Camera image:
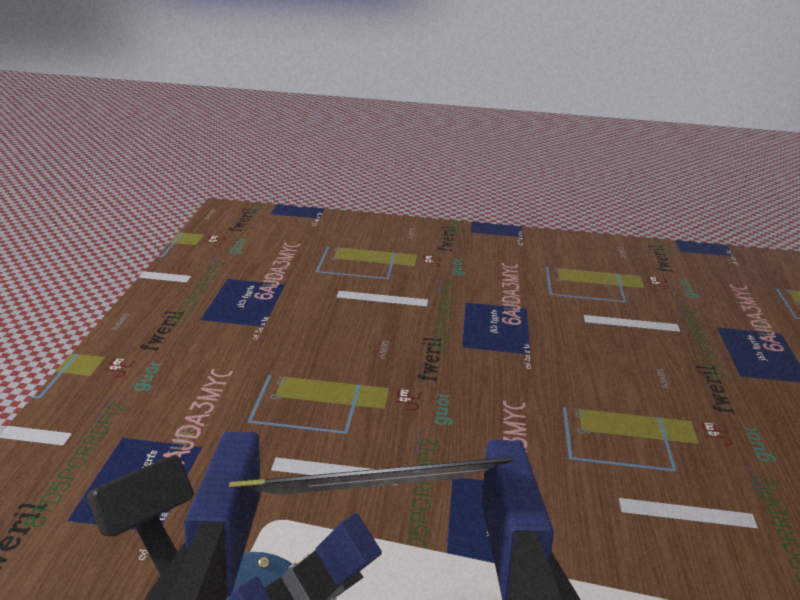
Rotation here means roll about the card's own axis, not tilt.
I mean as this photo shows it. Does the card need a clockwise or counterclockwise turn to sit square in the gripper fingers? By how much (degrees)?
clockwise, 7 degrees

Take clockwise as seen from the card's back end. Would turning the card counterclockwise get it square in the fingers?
no

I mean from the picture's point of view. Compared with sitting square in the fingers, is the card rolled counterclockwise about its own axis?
yes
